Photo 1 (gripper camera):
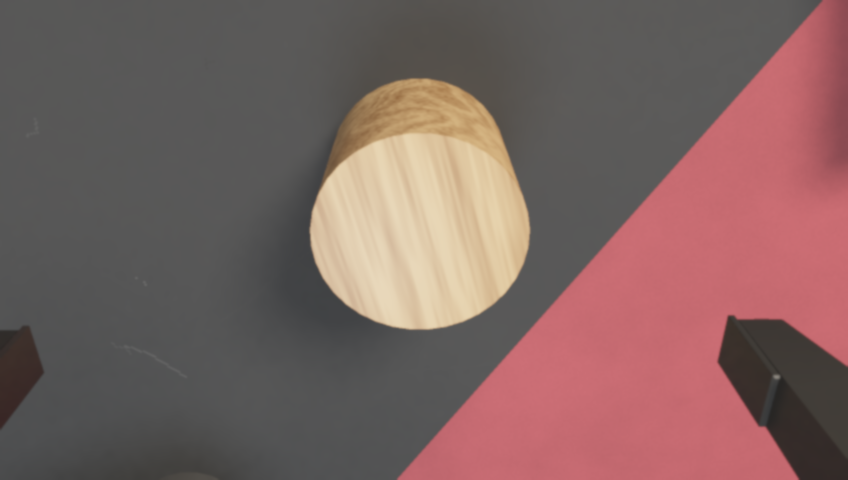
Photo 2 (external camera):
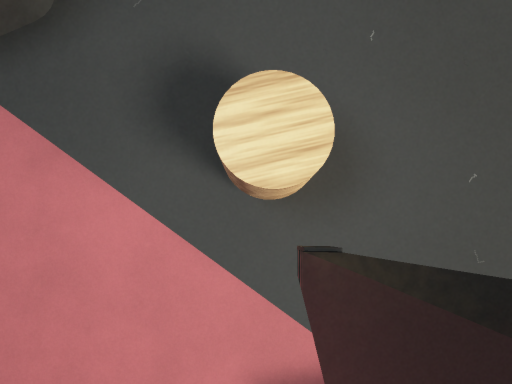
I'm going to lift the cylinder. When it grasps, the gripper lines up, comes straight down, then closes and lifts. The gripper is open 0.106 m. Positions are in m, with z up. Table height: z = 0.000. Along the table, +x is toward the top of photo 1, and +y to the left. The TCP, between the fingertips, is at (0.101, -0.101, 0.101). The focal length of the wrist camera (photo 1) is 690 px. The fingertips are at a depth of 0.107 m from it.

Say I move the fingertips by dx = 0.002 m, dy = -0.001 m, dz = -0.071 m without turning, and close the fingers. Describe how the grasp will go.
It's held firmly, and lifts cleanly.

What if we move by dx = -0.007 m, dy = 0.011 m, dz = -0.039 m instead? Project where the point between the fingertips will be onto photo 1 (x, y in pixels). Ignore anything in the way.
(338, 260)

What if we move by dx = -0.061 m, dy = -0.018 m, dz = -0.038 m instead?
(468, 456)

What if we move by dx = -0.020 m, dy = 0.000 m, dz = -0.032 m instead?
(390, 335)

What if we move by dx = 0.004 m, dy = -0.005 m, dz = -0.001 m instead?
(410, 315)
